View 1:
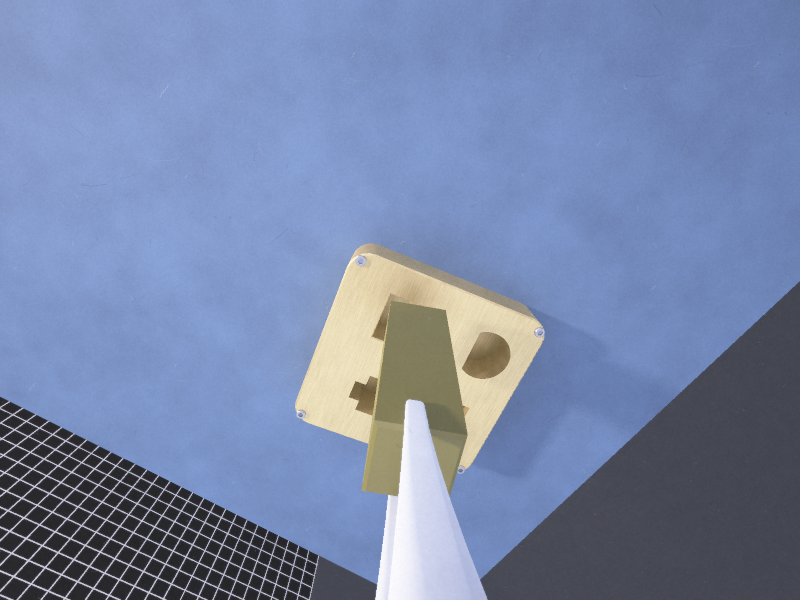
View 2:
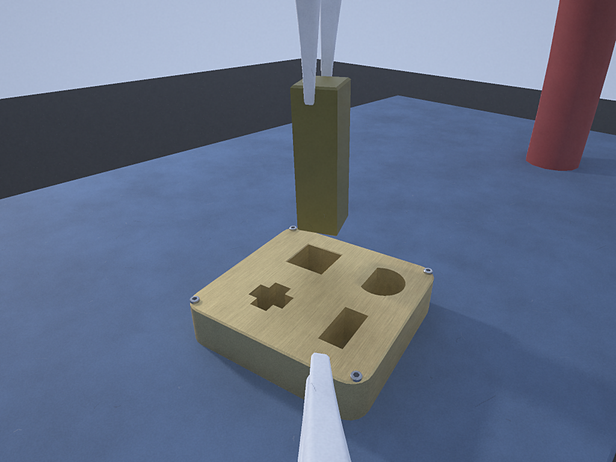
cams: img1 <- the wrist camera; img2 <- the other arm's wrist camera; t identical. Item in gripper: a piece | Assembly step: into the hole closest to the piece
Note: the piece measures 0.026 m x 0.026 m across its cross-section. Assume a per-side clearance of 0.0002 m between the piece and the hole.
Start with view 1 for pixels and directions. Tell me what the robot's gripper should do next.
Swing the piece's rear end 3° to the near side, pivoting on its tip. Roll it 13° clockwise, as seen from its rear end. Shift the piece 0.47 cm left and 0.70 cm to the far side. Then slide it straight in.
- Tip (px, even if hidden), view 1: (413, 328)
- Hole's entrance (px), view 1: (403, 324)
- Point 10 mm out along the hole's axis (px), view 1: (404, 332)
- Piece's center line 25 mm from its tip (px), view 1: (413, 354)
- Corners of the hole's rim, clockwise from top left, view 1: (390, 294), (436, 312), (416, 354), (372, 337)
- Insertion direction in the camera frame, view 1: [0.01, -0.34, 0.94]
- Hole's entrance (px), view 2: (314, 257)
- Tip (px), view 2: (323, 223)
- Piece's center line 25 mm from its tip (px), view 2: (322, 189)
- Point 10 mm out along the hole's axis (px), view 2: (314, 245)
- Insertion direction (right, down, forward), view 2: [0.00, 0.87, 0.48]
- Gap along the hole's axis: 2.23 cm
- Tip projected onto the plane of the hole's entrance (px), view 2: (322, 252)
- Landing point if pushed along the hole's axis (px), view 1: (412, 312)
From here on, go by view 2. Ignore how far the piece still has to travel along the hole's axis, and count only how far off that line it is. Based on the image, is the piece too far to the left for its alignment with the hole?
No
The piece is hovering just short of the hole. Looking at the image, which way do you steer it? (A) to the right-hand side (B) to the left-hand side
B
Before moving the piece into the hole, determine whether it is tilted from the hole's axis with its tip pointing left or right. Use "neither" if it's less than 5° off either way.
neither
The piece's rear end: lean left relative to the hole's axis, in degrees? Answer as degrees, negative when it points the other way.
2
